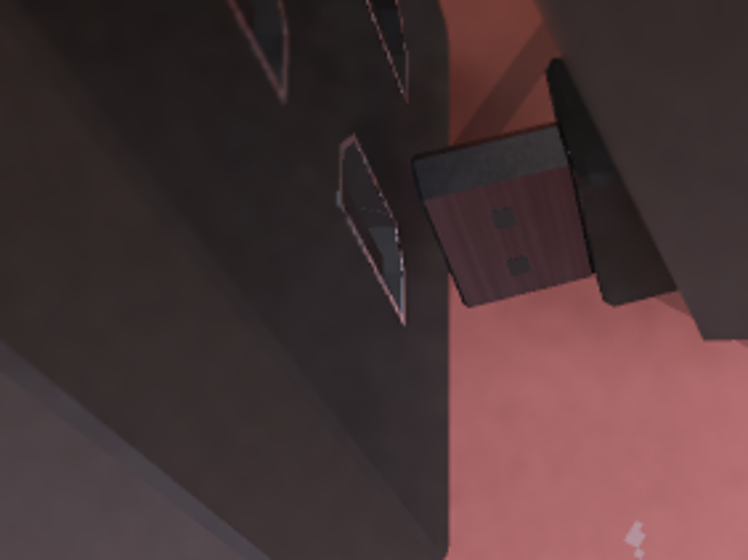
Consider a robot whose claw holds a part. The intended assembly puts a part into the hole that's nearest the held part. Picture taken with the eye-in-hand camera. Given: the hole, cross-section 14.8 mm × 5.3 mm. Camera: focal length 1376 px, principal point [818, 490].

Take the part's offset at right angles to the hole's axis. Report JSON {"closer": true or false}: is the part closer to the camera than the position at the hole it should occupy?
{"closer": false}
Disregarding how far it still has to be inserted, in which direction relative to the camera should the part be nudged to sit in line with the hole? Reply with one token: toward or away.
toward
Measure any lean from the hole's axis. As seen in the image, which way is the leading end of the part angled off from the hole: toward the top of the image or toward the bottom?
bottom
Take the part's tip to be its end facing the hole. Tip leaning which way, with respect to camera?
Toward the camera.
